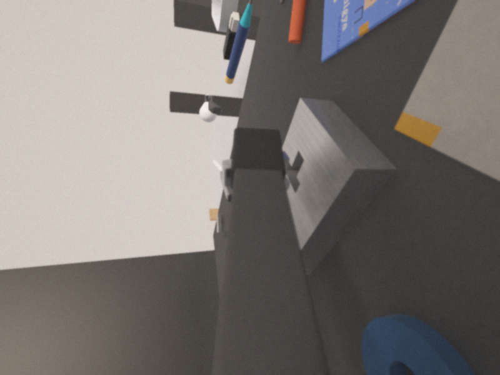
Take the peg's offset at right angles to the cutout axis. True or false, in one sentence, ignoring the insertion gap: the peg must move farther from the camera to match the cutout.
True, it must move farther from the camera.
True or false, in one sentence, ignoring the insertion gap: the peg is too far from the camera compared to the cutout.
False, it is not too far from the camera.
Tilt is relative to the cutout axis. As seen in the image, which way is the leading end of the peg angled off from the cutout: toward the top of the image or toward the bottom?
top
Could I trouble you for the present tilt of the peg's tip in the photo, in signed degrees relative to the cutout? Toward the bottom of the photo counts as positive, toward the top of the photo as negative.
-9°
